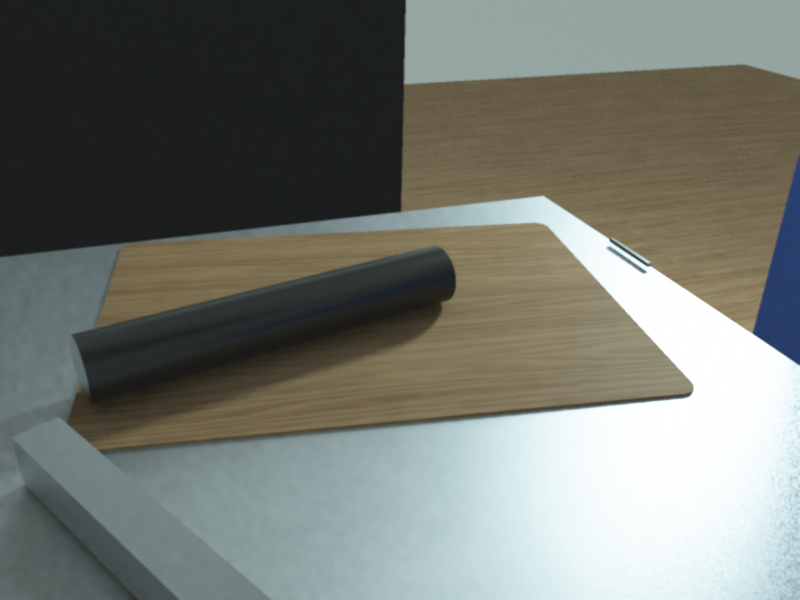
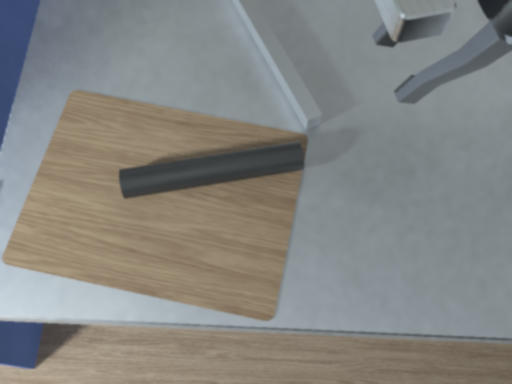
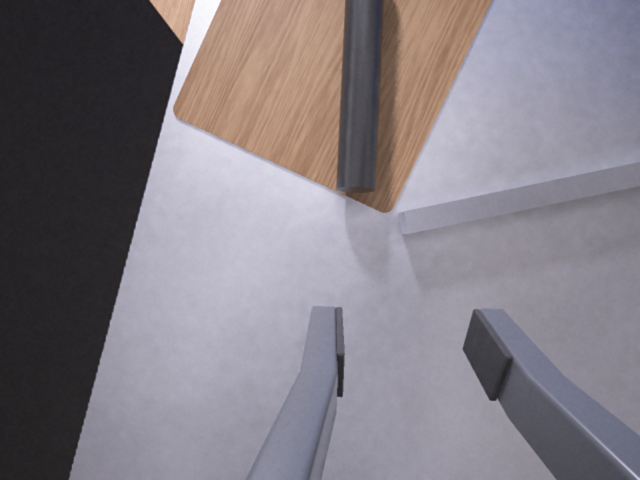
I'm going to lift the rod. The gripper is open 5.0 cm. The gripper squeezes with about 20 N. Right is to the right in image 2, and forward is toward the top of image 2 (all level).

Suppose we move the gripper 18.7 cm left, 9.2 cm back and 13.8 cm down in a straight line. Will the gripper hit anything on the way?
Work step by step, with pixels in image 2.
Path of the gripper's tip: (393, 68) to (194, 215)
Height above the table: 14.2 cm to 0.4 cm
After 19.2 cm, a finger hits the rod at (237, 159).
Answer: Yes
